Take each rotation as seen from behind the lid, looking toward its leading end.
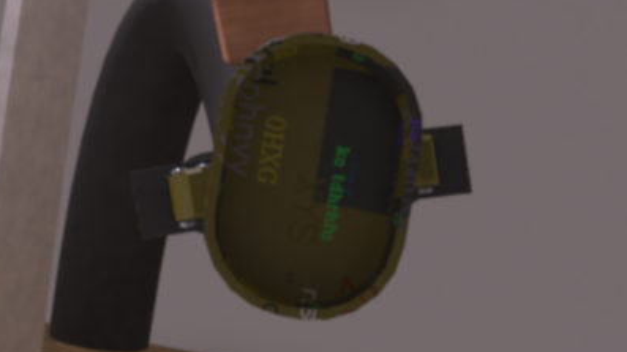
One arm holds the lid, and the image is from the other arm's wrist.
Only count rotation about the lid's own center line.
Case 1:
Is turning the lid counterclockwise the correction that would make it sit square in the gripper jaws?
no
